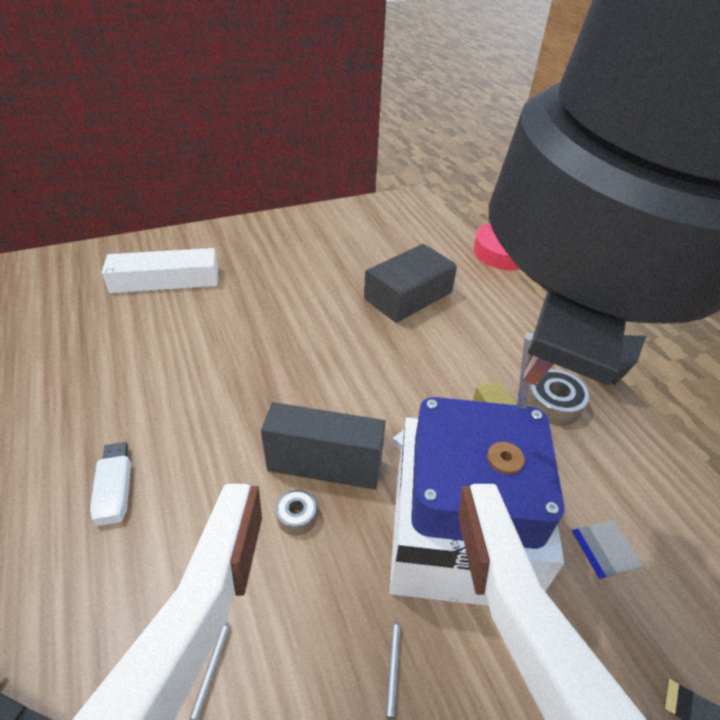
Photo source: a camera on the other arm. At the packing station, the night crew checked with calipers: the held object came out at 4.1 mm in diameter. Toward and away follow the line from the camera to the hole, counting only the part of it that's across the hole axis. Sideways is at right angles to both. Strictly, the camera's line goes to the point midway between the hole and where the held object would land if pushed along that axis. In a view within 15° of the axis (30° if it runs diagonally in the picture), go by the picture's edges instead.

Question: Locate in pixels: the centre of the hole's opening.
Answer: (506, 455)
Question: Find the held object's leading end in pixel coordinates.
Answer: (521, 408)
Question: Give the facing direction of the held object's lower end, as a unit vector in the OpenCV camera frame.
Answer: [0.11, 0.74, 0.67]
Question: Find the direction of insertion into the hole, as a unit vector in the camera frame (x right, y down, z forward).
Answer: [-0.04, 0.71, 0.70]
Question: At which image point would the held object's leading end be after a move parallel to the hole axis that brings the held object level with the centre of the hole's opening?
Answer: (510, 438)
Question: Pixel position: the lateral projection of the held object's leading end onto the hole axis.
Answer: (517, 426)
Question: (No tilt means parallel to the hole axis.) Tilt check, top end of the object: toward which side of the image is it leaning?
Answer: Left
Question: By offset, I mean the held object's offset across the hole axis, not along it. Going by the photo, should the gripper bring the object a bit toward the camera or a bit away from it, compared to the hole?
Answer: A bit toward the camera, 10 mm.
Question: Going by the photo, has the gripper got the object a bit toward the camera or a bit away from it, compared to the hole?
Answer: A bit away from the camera, 10 mm.
